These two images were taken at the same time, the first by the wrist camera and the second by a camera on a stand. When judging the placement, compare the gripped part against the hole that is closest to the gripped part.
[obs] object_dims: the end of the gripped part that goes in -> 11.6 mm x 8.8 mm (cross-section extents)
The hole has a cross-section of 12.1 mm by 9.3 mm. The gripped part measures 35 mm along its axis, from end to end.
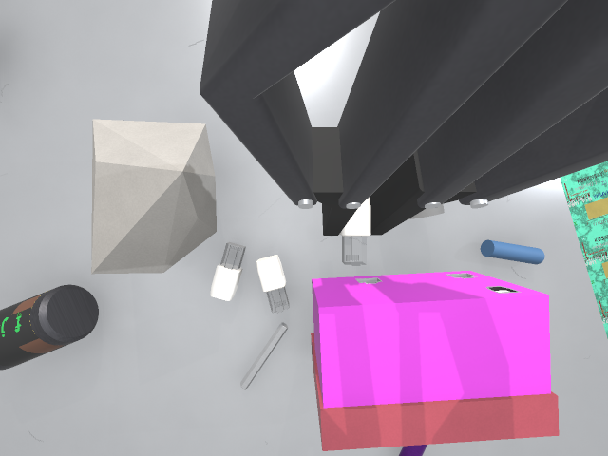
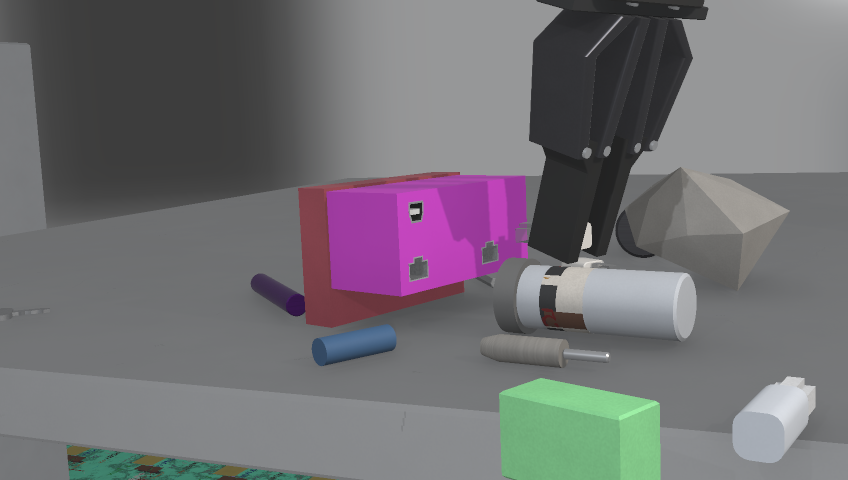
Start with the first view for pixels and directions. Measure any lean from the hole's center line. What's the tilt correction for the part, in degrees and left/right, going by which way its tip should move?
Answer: 3° right
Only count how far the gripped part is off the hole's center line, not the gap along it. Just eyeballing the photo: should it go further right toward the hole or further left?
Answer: It should go further right.
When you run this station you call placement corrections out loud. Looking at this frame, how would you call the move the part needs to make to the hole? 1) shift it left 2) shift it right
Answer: 2
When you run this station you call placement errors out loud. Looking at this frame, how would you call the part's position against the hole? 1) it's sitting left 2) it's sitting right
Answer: 1
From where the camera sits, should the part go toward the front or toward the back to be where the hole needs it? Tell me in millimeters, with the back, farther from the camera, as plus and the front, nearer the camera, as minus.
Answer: +11.4 mm
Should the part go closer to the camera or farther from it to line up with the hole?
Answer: Farther
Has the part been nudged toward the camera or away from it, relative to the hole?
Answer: Toward it
